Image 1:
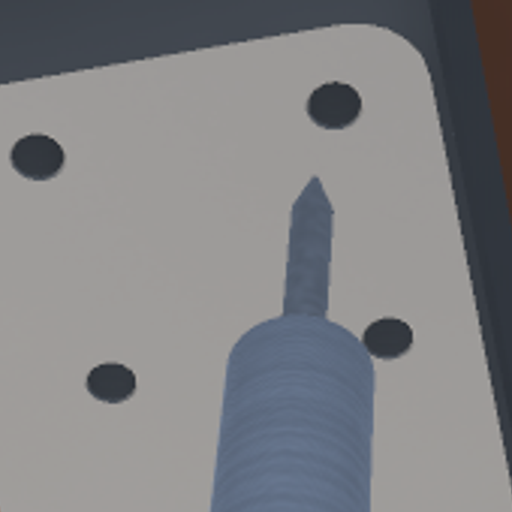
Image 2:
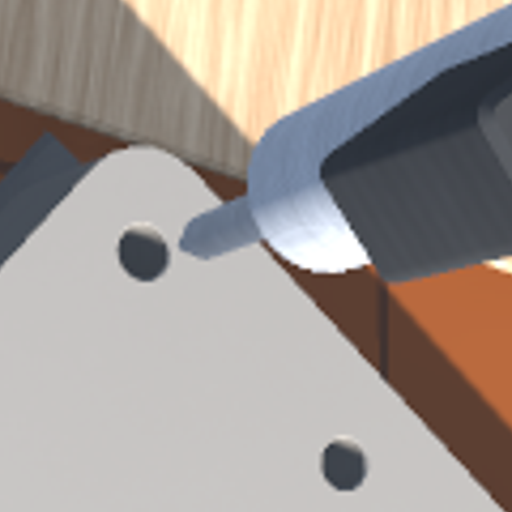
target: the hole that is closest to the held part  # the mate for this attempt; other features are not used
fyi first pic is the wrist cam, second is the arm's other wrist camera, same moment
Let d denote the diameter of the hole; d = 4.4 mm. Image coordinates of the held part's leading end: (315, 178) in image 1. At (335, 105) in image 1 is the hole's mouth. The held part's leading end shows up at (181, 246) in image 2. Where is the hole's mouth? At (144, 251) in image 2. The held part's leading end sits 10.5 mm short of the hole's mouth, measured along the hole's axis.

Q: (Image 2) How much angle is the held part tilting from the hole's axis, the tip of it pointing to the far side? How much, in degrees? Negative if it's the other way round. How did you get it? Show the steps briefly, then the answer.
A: If it were straight, the held part would be seen about 26° from end-on
It's seen about 22° from end-on
Its tail end leans 26 - 22 = 4° to the near side, so its tip points to the far side
=> 4
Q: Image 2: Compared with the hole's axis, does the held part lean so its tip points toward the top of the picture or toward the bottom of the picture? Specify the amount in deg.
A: down, 2°
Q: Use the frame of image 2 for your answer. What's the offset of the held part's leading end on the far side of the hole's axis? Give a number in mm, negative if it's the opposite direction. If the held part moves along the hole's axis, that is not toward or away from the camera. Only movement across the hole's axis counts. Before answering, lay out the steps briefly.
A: Image 2: tip at (181, 246), hole at (144, 251)
Image 1: tip at (315, 178), hole at (335, 105)
Let g be the gap along the axis, d the offset away from image 2's camera, and s the offset downward in image 2
s ≈ 0.4 mm
In image 2 it looks 2.8 mm out along the axis: 0.42 g + 0.91 d = 2.8
In image 1 it looks -1.8 mm across the axis (right is positive): 0.94 d - 0.35 s = -1.8
Solving: g = 10.5 mm, d = -1.8 mm
=> -1.8
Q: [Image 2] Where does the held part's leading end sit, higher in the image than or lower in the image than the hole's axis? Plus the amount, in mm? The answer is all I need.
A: lower, 0.4 mm
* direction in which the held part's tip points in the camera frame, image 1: [0.05, -0.60, 0.80]
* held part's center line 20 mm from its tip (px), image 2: (283, 205)
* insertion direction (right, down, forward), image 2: [-0.52, -0.02, 0.85]
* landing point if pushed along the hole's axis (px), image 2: (126, 261)
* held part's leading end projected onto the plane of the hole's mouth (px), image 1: (313, 104)
